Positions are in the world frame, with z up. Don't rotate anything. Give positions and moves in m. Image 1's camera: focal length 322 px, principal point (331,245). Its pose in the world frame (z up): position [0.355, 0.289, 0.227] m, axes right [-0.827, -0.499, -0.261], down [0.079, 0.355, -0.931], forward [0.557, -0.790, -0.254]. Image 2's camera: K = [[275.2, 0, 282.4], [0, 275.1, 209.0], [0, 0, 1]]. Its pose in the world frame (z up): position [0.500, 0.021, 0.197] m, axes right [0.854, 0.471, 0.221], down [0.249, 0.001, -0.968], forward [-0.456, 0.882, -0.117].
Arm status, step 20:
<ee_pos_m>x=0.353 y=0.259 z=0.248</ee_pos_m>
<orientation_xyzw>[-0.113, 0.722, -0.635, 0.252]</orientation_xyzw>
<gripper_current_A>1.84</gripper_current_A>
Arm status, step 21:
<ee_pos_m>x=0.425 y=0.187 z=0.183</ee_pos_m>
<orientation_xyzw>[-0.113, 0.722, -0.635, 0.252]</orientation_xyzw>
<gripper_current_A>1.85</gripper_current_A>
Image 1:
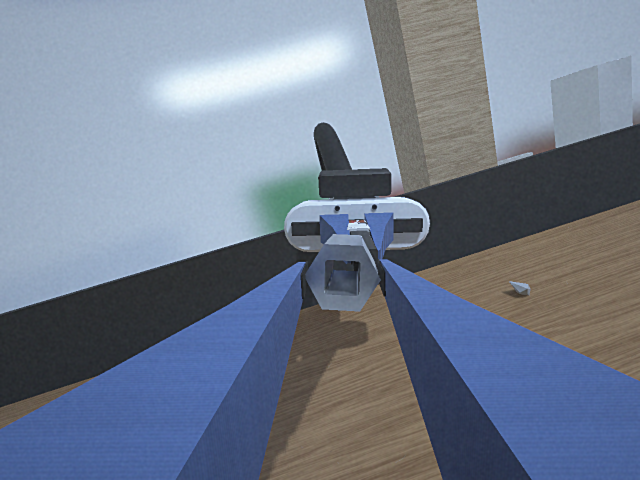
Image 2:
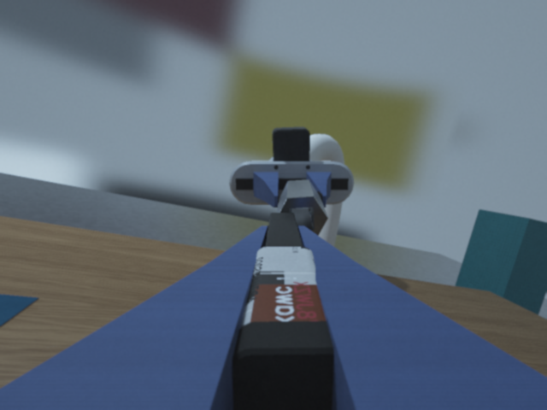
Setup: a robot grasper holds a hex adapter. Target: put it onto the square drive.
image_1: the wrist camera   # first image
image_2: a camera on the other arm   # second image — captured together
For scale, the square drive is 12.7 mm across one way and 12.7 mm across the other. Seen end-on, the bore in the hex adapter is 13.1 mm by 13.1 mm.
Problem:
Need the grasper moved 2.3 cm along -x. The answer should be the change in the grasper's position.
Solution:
x=-0.023 y=0.000 z=0.000
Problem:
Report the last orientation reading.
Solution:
[-0.113, 0.722, -0.635, 0.252]
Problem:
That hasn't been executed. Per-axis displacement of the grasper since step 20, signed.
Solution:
x=0.072 y=-0.072 z=-0.065
